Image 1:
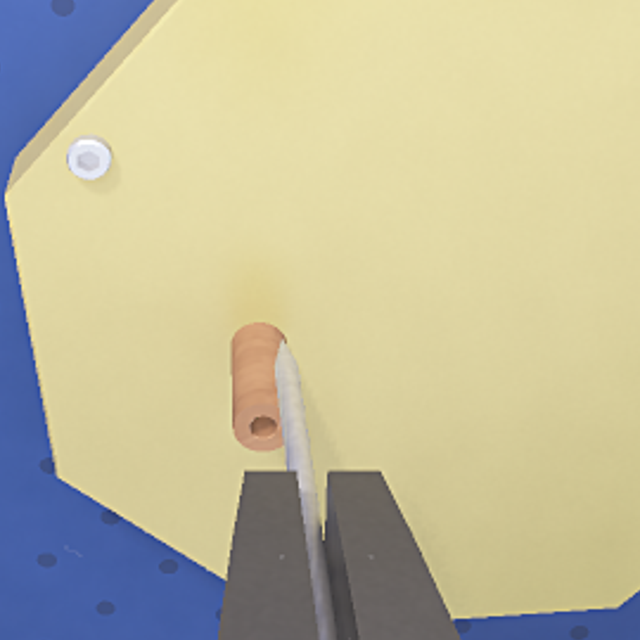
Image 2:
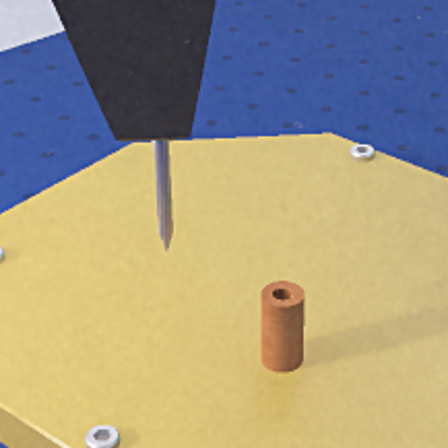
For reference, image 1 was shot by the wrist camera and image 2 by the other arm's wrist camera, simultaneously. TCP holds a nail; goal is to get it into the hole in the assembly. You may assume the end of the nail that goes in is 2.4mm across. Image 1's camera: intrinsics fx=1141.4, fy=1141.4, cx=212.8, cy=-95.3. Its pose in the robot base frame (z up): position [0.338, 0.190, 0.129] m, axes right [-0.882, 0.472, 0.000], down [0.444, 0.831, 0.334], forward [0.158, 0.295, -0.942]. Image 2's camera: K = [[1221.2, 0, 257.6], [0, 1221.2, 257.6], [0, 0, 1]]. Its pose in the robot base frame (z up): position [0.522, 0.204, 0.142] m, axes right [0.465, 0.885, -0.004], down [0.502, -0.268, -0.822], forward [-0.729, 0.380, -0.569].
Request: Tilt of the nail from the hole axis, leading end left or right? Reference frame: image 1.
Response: Left
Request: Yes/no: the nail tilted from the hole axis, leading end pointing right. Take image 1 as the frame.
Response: No
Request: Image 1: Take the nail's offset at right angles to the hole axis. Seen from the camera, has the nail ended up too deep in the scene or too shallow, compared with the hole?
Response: Too shallow
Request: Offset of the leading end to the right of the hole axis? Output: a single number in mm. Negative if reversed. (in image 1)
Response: 2.8
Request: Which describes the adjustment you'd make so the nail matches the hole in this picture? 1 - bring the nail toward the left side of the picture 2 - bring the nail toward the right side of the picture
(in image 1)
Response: 1
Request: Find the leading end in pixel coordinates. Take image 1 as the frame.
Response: [282, 341]
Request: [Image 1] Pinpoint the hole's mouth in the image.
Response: [263, 428]
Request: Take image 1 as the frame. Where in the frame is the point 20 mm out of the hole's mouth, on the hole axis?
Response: [271, 580]
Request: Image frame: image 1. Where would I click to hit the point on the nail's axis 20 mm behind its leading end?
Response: [303, 498]
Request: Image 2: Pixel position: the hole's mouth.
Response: [282, 293]
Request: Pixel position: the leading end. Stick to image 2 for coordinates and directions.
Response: [166, 250]
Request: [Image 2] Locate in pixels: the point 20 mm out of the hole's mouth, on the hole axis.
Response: [283, 189]
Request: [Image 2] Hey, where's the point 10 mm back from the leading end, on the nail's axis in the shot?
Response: [164, 196]
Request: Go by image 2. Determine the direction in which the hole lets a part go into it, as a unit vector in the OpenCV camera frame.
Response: [0.00, 0.82, 0.57]
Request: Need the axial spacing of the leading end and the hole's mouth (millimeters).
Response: 7.5
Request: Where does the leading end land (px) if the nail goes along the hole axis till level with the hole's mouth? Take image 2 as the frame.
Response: [168, 288]
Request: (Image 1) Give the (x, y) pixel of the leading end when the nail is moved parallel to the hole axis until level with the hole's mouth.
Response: [278, 295]
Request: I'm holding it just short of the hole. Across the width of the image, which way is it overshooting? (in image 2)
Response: To the left.
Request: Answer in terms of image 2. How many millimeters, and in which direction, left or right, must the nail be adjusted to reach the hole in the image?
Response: 18.7 mm, right
